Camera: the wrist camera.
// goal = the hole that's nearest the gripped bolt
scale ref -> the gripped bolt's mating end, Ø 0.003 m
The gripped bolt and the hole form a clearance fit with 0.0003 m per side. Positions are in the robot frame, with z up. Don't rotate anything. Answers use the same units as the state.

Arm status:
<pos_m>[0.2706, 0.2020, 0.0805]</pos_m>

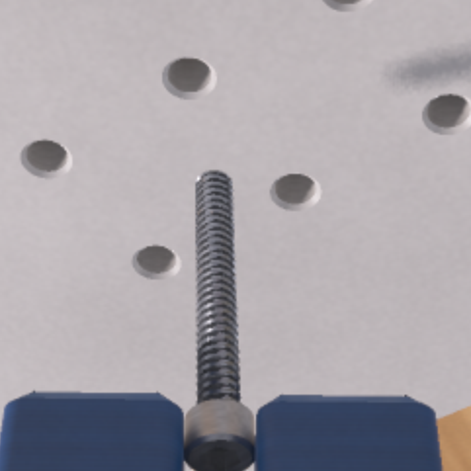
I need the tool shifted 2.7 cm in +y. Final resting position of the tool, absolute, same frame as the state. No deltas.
[0.2706, 0.2290, 0.0805]
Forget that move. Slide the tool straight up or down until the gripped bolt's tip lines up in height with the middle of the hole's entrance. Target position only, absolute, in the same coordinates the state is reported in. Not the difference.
[0.2706, 0.2020, 0.0713]
